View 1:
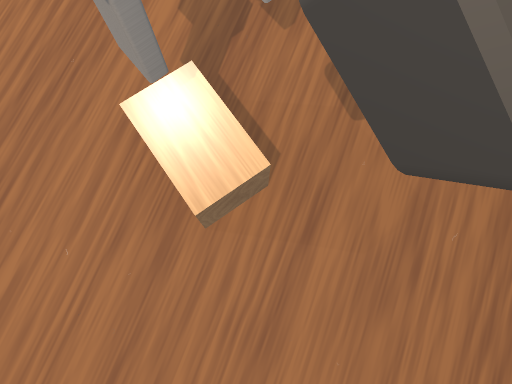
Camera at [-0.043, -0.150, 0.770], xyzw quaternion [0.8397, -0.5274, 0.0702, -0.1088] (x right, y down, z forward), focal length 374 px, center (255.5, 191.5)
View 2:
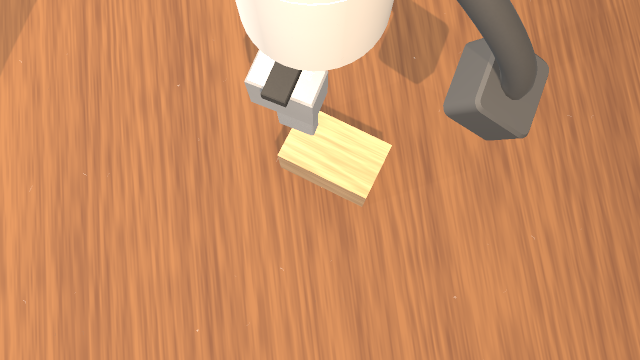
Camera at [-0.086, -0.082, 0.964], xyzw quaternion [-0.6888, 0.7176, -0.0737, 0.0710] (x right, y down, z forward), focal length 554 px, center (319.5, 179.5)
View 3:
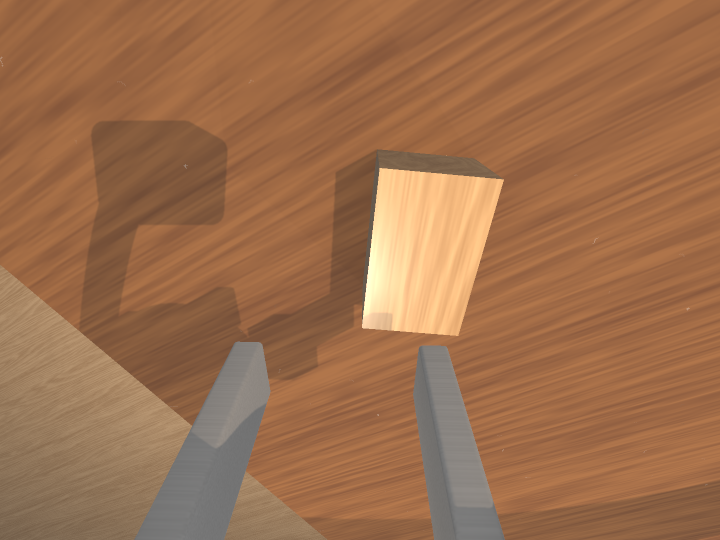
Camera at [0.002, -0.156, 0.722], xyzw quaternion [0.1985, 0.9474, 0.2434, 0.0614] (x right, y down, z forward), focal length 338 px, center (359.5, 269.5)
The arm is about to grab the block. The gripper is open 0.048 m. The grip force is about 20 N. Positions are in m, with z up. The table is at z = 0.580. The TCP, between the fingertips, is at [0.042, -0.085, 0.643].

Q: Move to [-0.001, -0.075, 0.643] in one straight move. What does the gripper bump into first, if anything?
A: Nothing

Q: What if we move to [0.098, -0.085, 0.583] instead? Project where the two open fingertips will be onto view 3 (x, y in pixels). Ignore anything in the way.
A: [205, 312] and [298, 314]

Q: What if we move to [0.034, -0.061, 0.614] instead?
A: [329, 350] and [443, 352]
